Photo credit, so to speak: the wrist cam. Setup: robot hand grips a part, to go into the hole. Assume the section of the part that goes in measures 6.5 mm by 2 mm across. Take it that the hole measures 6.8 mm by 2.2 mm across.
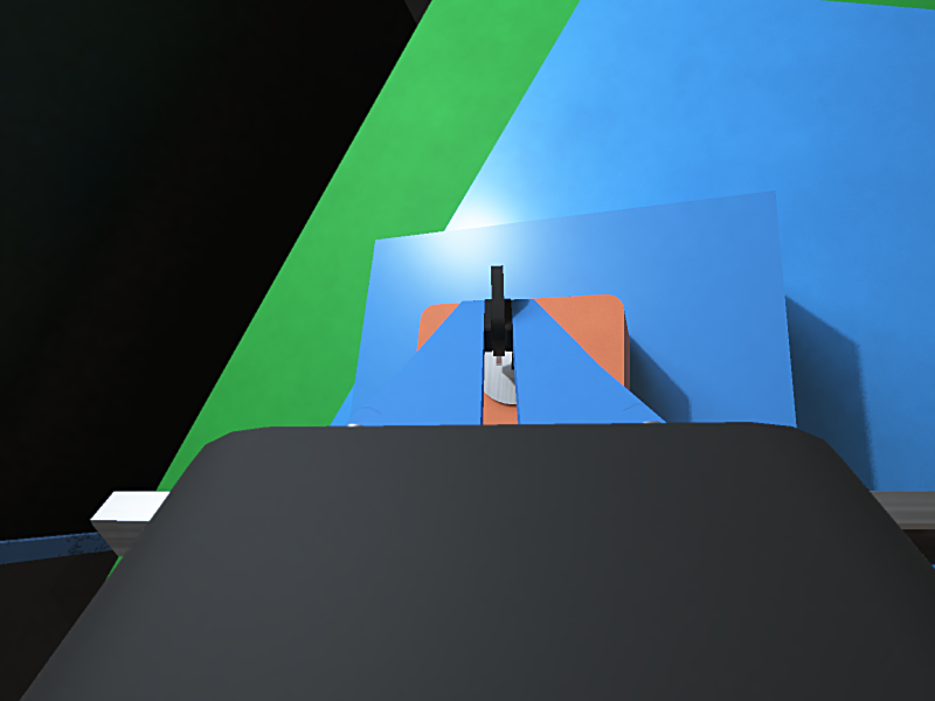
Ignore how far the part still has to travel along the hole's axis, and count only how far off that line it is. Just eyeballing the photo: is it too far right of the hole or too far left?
It's too far left.
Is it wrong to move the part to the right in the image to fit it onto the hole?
No
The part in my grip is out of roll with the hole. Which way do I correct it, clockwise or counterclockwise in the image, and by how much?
Clockwise, by 6°.
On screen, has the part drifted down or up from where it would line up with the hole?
Down
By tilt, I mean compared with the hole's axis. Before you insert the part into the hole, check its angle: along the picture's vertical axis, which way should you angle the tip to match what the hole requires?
Up
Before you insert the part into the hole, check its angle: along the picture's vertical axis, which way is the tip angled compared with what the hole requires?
Down
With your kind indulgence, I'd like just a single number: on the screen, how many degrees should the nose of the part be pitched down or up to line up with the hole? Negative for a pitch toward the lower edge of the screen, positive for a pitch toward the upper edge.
+3°
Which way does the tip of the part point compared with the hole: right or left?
Left
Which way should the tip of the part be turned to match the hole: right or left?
Right
